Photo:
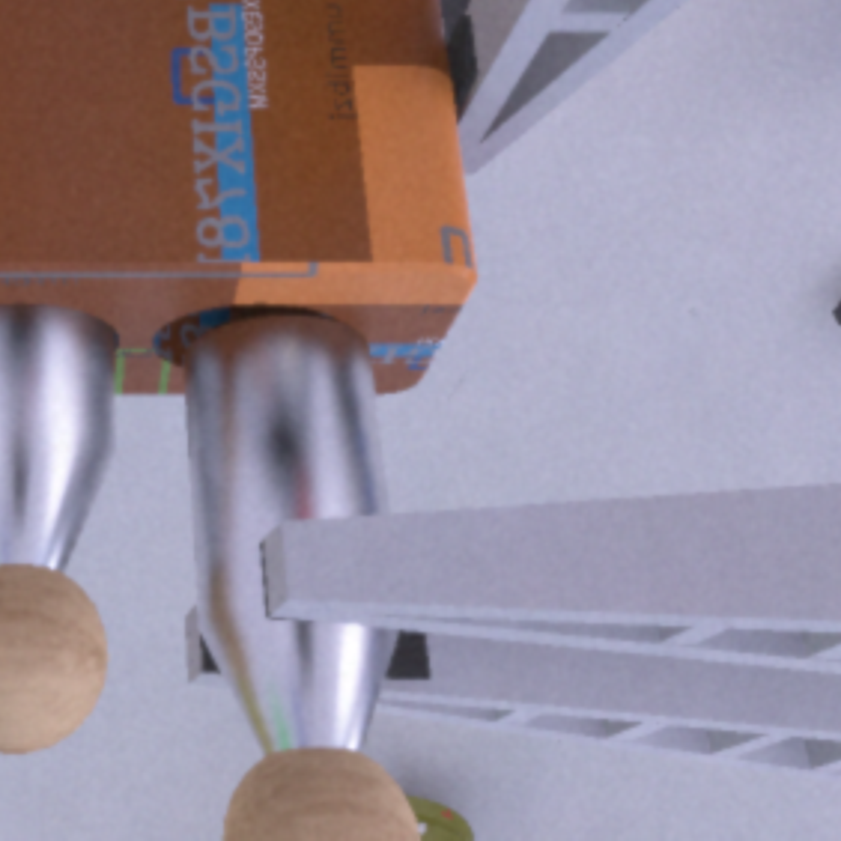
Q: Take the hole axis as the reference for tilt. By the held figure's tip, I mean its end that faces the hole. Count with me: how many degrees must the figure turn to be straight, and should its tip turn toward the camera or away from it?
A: 2.7 degrees, toward the camera.
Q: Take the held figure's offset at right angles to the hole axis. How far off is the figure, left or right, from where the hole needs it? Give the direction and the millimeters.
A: 1.8 mm right
